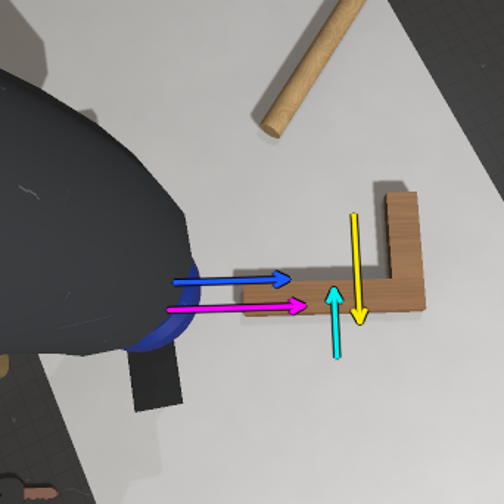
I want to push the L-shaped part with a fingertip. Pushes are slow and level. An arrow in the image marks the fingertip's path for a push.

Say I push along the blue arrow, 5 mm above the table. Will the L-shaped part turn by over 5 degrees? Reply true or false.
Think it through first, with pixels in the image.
The push goes from (175, 282) to (287, 279).
In the image, it goes mostly right.
The center of mass is at (357, 276).
The push's line passes through the center of mass.
Pushing right, through the center of mass, slides it with almost no turn.
Answer: false
